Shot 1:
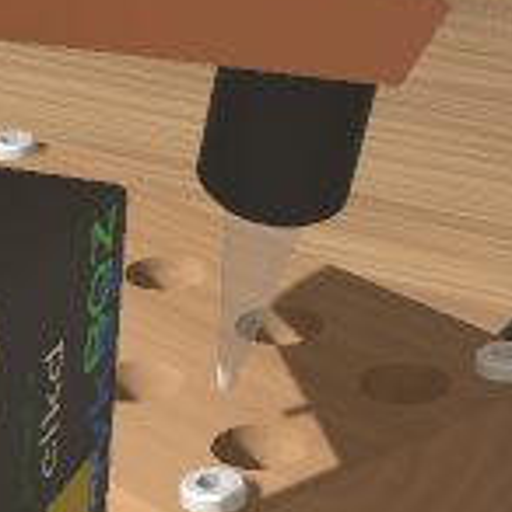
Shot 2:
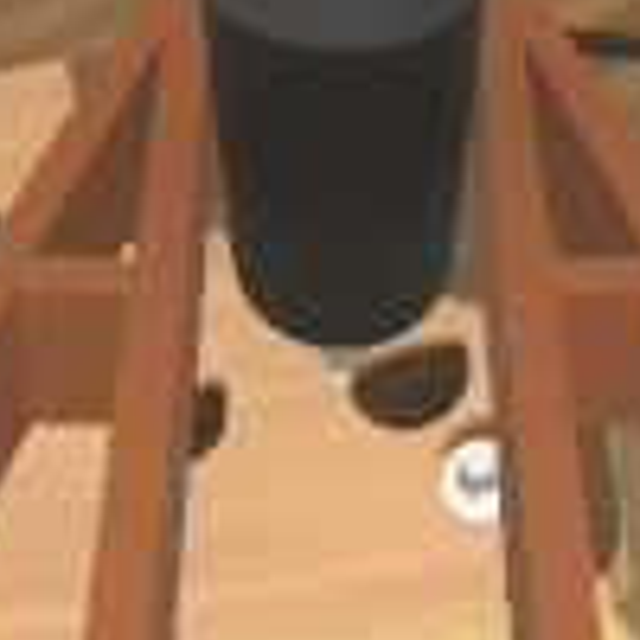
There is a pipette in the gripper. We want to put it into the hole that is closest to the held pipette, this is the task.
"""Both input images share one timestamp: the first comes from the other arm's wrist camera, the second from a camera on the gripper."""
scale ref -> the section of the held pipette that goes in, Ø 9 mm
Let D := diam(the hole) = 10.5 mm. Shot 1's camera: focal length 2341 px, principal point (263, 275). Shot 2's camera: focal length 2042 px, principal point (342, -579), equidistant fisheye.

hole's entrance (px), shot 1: (260, 446)
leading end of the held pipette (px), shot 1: (225, 384)
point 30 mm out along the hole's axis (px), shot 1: (252, 183)
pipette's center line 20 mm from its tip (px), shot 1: (259, 235)
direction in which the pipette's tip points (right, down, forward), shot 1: [-0.18, 0.78, 0.60]
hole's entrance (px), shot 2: (408, 371)
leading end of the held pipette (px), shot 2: (342, 374)
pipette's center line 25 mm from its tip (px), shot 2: (342, 259)
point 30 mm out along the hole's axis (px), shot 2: (287, 254)
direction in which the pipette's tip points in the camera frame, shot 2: [0.00, 0.72, 0.70]
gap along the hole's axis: 6.5 mm
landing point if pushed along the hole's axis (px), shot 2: (367, 395)
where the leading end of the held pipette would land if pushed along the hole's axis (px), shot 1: (227, 438)

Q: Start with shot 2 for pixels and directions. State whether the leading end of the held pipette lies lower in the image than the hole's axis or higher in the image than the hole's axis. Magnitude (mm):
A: 1.8 mm lower

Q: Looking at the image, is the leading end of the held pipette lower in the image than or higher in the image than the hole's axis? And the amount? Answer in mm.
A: 1.8 mm lower

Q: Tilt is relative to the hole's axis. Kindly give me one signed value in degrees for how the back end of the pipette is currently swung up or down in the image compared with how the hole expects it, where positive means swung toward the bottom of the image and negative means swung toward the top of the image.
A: -2°

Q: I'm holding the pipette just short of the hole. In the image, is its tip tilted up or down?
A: Down

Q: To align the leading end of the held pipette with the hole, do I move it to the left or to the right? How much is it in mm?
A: 3.5 mm right

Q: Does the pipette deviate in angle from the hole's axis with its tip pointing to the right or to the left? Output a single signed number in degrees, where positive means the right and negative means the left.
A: -18

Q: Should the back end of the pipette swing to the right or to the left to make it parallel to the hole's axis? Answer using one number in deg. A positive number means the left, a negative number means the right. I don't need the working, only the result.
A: 18

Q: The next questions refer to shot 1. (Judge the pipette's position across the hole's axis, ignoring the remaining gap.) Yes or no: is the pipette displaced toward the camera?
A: No
